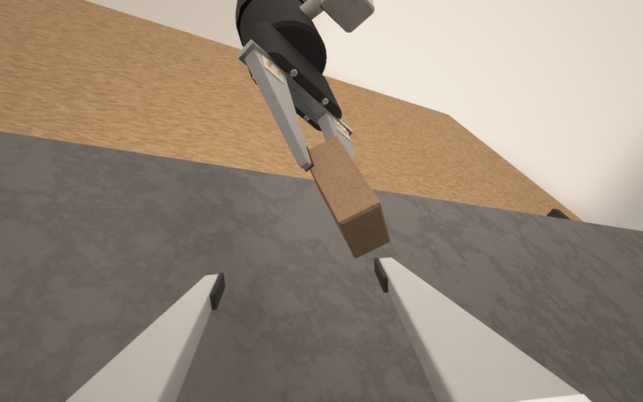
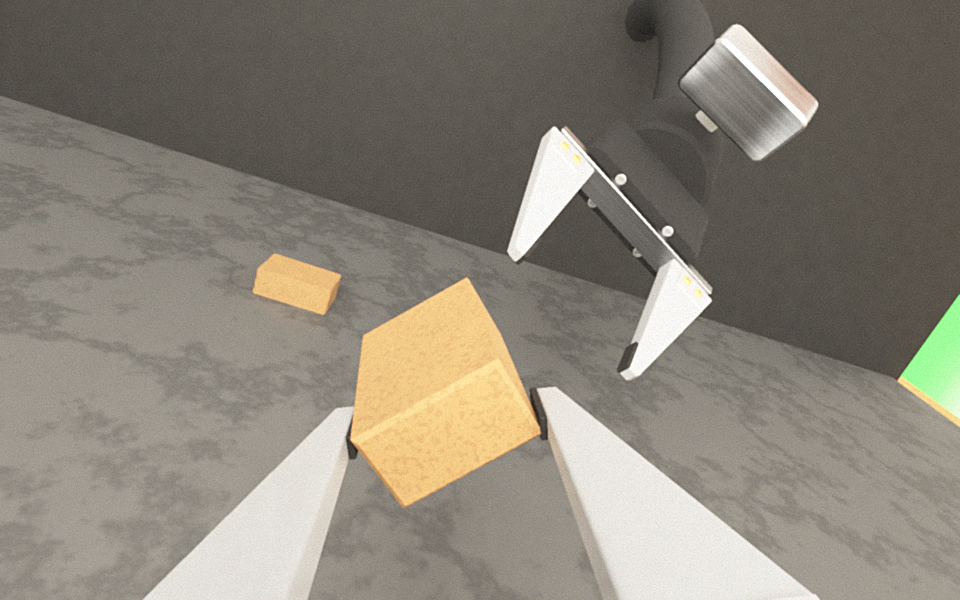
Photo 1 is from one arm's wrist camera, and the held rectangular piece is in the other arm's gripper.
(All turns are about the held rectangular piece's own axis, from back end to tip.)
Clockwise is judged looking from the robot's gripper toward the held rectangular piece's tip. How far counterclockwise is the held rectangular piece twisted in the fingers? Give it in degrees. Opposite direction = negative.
24

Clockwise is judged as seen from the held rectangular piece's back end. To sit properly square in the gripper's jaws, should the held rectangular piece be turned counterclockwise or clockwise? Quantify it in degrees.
clockwise, 24 degrees

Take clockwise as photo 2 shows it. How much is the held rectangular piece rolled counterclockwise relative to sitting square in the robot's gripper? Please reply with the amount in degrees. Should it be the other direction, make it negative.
24

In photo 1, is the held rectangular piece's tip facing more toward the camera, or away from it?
toward
